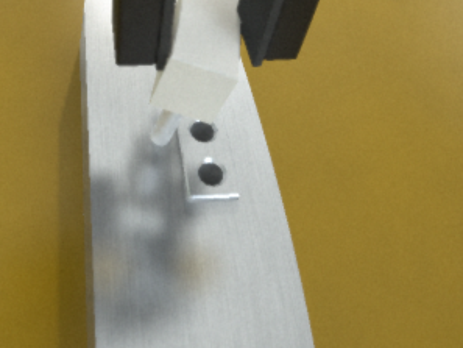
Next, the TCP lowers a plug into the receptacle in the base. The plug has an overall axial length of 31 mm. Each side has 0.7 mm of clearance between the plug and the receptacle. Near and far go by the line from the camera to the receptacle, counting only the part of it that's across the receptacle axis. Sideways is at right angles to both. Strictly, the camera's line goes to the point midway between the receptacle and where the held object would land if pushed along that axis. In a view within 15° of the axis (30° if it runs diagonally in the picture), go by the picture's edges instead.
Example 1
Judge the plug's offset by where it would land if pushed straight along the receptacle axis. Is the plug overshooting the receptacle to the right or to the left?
left
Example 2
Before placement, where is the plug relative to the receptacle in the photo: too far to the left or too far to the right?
It's too far to the left.
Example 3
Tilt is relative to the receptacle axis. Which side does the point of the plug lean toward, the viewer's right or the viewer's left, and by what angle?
The viewer's left, 5°
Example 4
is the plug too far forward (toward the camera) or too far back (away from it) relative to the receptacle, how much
too far back, 2 mm
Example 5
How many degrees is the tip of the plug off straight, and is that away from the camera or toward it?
3°, toward the camera
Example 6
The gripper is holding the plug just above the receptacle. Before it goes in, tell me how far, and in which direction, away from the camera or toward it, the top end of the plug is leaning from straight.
3 degrees, away from the camera
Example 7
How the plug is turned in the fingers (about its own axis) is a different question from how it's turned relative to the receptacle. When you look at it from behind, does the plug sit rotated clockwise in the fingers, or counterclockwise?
clockwise
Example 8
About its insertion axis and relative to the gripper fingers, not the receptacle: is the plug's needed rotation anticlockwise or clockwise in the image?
anticlockwise
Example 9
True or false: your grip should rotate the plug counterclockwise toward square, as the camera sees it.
True
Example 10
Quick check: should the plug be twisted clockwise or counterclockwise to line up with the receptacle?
counterclockwise
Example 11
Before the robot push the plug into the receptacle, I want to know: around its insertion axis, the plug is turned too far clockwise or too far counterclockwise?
Too far clockwise
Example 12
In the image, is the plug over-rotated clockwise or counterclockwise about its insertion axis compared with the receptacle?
clockwise
